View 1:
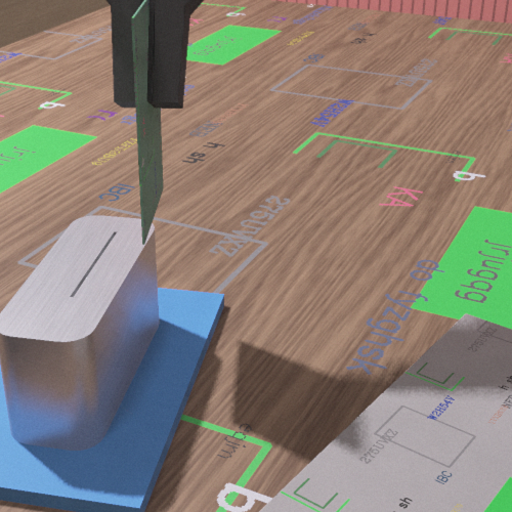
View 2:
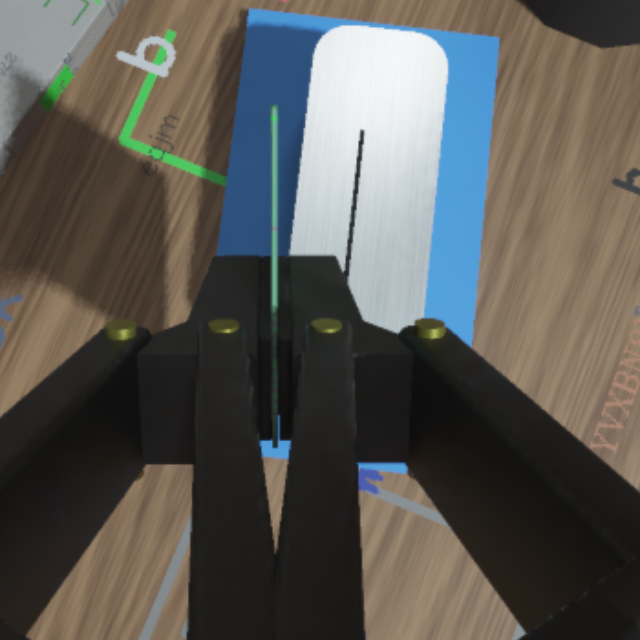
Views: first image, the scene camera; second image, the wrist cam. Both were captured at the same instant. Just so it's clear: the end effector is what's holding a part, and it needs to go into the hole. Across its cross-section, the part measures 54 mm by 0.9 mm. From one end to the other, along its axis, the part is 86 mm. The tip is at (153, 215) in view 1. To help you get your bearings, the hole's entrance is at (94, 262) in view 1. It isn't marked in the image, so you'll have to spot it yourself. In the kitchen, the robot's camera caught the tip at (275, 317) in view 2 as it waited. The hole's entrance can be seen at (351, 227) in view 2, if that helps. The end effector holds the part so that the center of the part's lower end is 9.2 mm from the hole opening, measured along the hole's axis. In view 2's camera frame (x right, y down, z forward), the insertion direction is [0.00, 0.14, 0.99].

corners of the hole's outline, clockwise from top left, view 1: (113, 232), (116, 233), (73, 295), (70, 295)
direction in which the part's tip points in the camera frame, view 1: [0.02, 0.88, 0.48]
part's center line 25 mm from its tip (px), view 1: (151, 158)
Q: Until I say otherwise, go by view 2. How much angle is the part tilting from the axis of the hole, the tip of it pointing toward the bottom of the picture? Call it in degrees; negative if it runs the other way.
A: -1
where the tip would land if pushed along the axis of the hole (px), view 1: (154, 235)
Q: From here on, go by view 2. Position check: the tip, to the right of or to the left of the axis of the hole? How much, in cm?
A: 2.01 cm left
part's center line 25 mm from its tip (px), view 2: (275, 308)
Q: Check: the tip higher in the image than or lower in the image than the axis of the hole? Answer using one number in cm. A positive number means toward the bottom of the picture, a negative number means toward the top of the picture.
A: 2.49
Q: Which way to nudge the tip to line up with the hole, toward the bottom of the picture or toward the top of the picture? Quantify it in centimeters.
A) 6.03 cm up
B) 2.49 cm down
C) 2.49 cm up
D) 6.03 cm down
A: C
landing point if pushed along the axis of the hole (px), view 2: (275, 321)
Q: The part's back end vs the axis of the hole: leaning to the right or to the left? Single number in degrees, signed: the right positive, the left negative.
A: 0
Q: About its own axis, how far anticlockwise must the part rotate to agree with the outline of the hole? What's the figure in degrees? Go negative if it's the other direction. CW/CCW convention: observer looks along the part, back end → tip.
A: -7
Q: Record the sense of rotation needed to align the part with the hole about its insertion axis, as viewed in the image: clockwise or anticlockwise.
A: clockwise
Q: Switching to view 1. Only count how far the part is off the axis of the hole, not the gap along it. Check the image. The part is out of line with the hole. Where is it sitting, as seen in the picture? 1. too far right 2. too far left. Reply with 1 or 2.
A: 1
